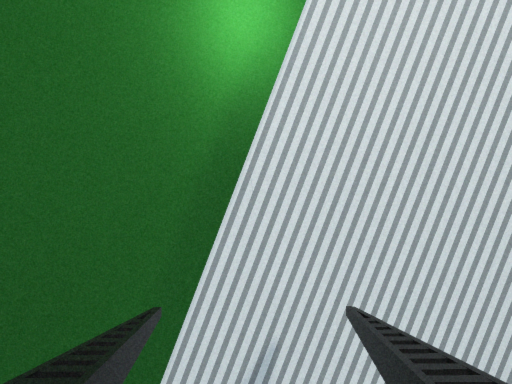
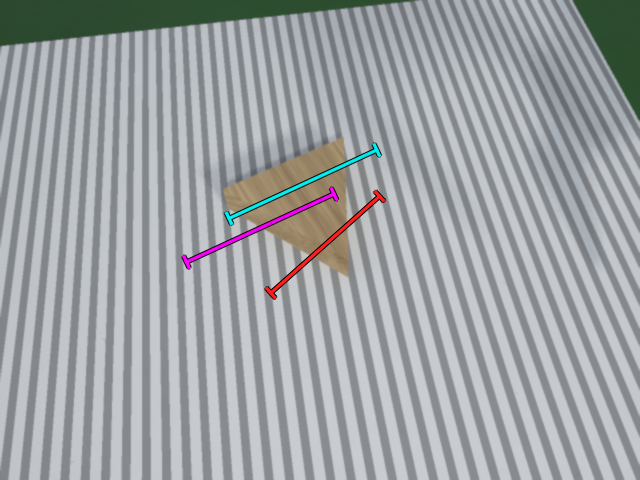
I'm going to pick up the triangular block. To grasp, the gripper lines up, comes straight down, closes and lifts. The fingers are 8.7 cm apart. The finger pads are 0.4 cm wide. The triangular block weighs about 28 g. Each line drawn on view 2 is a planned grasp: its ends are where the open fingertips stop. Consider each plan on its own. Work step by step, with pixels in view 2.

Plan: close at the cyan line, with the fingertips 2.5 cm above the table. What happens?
Open fingertips: (229, 218) and (376, 149)
Way in: clear.
Between the pads: nothing. They close 0.7 cm short of it.
Answer: The fingers miss it, and close on air.

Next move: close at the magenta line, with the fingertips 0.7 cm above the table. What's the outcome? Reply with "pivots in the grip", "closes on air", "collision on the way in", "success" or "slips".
Open fingertips: (186, 262) and (333, 194)
Way in: a finger hits the triangular block at (342, 182).
Answer: collision on the way in
